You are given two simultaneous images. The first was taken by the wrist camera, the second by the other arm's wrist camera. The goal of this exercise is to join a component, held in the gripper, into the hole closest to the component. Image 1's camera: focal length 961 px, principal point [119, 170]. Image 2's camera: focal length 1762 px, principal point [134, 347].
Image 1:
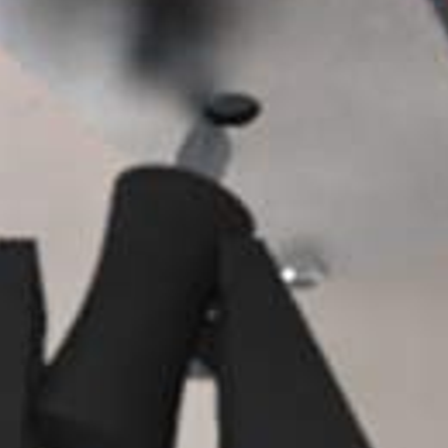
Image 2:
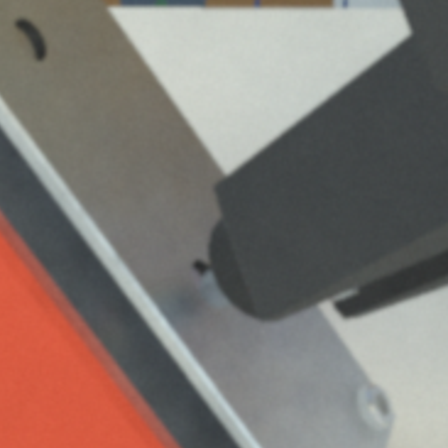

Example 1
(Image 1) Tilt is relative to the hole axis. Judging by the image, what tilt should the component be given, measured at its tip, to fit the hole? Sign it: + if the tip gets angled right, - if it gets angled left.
-20°
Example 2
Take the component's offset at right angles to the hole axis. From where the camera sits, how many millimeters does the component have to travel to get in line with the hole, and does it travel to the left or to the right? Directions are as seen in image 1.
2.2 mm, to the right
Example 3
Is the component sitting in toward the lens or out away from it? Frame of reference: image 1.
out
